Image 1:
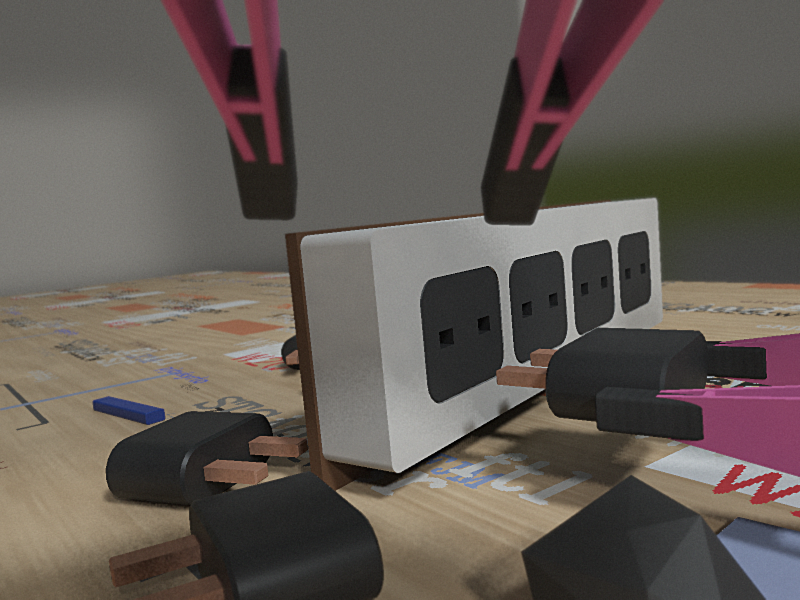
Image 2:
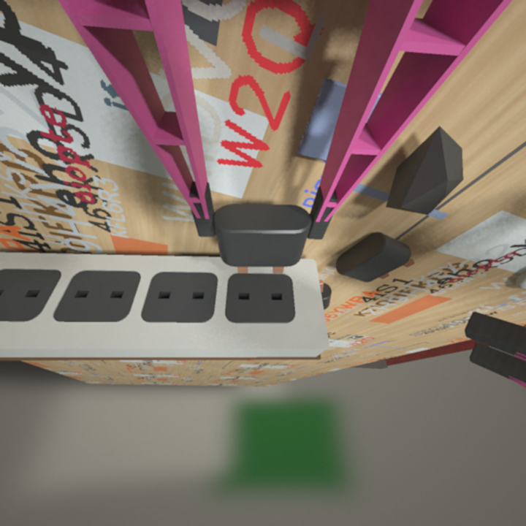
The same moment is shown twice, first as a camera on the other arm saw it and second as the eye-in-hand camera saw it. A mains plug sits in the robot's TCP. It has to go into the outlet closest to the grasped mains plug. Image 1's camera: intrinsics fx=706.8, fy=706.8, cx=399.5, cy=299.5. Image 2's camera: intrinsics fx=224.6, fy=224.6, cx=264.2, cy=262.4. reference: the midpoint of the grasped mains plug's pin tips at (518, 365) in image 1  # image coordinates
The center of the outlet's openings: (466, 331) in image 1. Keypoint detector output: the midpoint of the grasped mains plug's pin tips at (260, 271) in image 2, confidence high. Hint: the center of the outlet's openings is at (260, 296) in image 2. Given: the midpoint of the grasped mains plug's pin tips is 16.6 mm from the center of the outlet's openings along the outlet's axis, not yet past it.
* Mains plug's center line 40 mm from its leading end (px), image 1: (657, 374)
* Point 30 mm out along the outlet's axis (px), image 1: (557, 333)
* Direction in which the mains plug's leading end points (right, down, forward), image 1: [-0.81, -0.01, 0.59]
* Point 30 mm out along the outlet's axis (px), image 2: (262, 274)
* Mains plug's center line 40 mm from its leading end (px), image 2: (262, 228)
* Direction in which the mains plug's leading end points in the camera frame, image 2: [-0.04, 0.55, 0.83]
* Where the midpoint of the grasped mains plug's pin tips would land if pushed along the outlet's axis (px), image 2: (259, 283)
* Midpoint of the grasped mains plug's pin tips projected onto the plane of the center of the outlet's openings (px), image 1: (469, 362)
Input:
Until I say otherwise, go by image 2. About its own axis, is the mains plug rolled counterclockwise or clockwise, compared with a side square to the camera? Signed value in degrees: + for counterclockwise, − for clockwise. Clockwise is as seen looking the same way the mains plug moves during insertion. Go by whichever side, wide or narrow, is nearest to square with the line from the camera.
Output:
2.6
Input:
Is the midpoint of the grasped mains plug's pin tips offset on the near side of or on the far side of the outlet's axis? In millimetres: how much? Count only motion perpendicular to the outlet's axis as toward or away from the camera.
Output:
Far side, 10 mm
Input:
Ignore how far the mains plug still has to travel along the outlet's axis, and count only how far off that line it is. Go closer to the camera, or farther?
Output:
Closer.
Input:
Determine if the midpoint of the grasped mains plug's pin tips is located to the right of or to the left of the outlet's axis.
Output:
Left
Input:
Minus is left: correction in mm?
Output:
1 mm
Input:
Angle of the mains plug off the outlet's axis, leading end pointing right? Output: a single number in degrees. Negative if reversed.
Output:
1.1
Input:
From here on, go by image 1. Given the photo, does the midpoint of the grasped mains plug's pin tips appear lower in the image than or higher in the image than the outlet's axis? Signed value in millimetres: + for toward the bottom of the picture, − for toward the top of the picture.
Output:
10
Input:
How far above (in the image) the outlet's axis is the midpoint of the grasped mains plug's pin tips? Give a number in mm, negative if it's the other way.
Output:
-10
